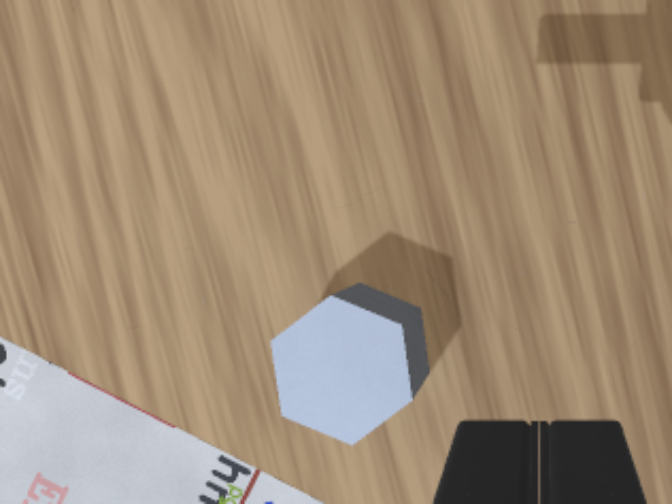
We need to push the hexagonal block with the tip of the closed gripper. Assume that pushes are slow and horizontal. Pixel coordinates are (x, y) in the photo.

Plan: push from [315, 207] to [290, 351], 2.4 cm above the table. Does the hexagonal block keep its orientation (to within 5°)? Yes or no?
No
